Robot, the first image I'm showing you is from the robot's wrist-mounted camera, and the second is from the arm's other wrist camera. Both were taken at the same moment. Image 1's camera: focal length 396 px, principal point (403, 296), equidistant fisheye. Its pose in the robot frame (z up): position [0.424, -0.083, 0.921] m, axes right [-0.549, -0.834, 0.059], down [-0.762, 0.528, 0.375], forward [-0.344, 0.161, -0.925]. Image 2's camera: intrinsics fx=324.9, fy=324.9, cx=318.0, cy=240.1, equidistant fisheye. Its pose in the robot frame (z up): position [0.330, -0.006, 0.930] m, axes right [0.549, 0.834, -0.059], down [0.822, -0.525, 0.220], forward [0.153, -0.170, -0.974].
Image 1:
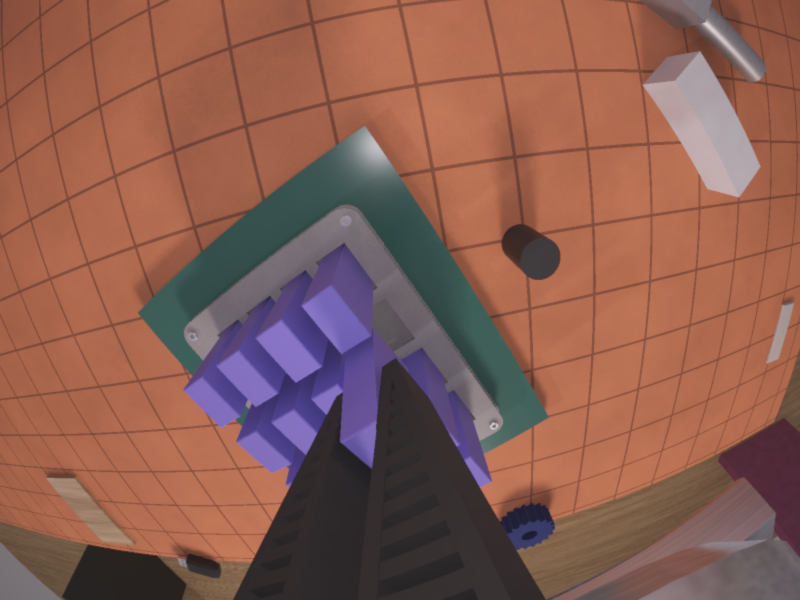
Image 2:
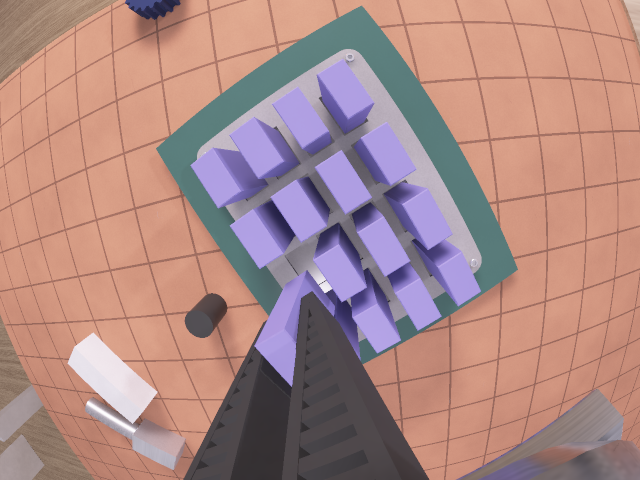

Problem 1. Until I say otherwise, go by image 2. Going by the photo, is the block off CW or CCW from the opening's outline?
It's off 3° CCW.
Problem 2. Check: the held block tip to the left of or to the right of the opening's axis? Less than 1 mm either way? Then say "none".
Right
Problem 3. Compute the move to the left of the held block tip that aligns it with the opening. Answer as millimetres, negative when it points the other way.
+4.5
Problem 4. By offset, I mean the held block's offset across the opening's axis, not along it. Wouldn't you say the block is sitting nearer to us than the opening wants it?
No
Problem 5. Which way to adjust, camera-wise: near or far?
Near.
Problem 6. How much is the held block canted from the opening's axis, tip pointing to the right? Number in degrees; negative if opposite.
+2
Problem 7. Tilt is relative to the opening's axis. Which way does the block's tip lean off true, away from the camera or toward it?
Toward
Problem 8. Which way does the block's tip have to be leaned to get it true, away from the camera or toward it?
Away
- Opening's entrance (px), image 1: (386, 327)
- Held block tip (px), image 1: (377, 356)
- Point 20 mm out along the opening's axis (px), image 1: (387, 351)
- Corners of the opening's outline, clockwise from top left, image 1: (357, 315), (385, 297), (415, 338), (388, 354)
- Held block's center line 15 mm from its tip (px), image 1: (379, 380)
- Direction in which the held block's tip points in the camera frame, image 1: [-0.10, -0.35, 0.93]
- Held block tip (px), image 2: (310, 294)
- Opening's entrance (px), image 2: (307, 266)
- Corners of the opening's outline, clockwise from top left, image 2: (284, 255), (306, 241), (331, 277), (308, 291)
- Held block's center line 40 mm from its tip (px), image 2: (295, 346)
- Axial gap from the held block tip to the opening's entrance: 28.9 mm
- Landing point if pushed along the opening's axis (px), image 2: (315, 273)
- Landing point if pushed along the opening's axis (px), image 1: (377, 320)
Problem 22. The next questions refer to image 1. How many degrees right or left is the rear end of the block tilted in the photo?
2° right.
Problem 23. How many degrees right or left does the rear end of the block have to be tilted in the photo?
2° left.
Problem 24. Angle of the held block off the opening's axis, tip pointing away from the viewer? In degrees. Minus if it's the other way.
+2
